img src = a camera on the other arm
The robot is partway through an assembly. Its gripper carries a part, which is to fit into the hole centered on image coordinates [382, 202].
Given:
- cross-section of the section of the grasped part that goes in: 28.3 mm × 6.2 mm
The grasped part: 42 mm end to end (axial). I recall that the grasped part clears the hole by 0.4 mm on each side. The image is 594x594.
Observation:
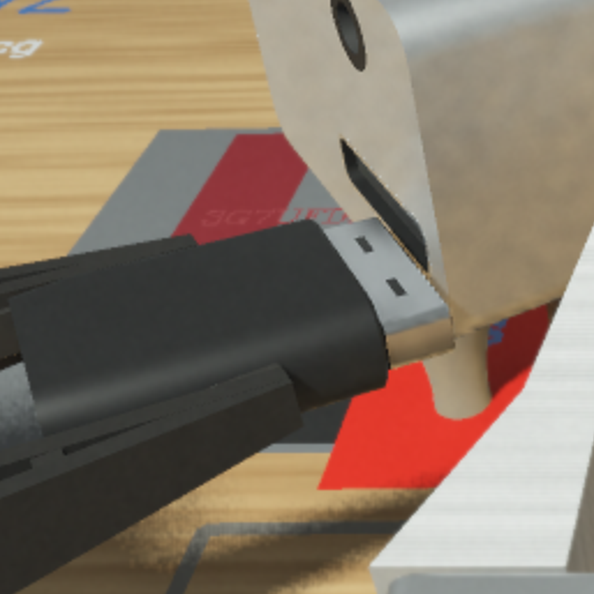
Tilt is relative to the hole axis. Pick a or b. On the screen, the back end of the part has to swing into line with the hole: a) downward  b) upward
a
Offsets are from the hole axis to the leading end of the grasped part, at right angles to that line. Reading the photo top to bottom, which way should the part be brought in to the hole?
Toward the top
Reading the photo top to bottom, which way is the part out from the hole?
Toward the bottom
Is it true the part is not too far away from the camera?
Yes
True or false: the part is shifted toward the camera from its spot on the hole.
True
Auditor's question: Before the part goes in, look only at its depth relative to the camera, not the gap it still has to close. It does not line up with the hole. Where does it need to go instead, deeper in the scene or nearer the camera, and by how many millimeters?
Deeper in the scene, 12.9 mm
